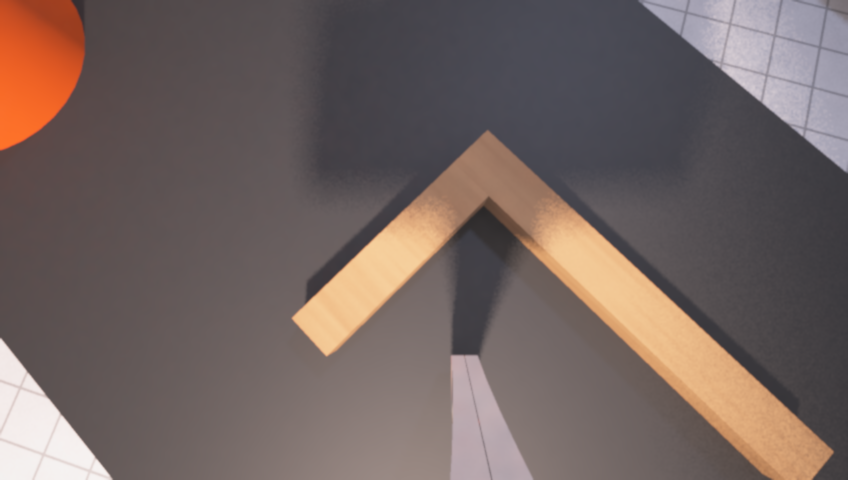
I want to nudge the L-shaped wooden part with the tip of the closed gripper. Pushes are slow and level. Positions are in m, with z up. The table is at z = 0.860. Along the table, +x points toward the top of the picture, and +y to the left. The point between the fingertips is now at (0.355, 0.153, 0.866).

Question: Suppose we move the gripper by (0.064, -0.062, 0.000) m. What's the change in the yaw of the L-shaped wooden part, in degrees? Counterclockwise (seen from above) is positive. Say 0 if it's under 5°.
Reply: 0
